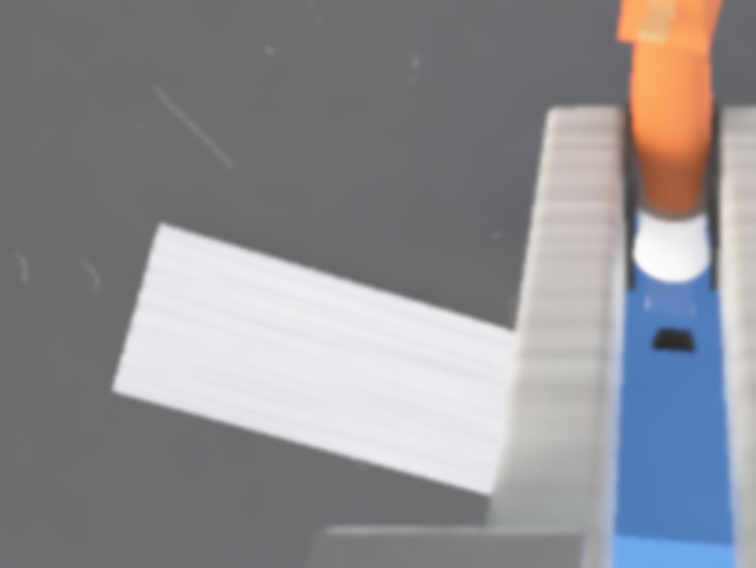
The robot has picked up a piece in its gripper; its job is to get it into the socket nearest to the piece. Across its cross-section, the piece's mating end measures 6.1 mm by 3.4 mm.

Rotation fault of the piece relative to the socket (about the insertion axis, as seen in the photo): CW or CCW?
CW
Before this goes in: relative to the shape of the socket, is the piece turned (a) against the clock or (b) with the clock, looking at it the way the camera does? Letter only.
b
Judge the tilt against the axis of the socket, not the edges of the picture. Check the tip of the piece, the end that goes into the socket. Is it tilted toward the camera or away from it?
Away from it
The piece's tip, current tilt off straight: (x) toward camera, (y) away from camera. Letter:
y
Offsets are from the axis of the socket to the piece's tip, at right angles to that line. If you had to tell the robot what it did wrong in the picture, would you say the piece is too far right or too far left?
I'd say it's too far left.
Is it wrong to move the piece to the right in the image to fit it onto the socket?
No
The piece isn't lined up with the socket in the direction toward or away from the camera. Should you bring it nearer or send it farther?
Farther
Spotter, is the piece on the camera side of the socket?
Yes
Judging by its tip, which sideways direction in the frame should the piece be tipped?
Left
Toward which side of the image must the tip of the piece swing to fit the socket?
Left
